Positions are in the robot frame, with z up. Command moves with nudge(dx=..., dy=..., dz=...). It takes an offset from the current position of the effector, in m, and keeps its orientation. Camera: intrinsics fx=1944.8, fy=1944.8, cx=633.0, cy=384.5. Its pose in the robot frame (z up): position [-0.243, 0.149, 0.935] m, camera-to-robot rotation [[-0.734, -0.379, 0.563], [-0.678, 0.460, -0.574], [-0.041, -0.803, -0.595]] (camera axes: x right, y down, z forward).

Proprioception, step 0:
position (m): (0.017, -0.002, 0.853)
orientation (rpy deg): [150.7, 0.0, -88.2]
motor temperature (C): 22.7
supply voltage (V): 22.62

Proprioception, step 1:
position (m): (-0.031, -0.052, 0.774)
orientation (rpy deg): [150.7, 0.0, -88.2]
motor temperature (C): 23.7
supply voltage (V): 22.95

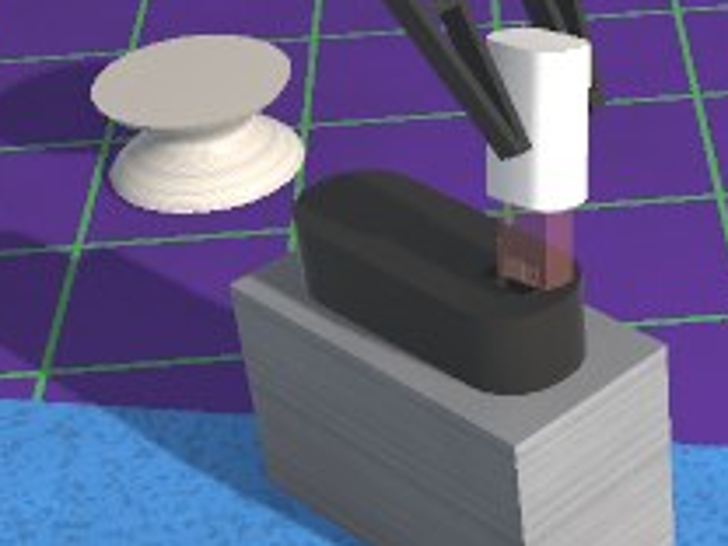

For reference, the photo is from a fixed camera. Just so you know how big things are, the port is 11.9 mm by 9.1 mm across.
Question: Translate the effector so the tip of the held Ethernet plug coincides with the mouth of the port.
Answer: nudge(dx=0.008, dy=-0.002, dz=-0.004)

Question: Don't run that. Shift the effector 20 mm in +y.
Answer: nudge(dx=0.000, dy=0.020, dz=0.000)
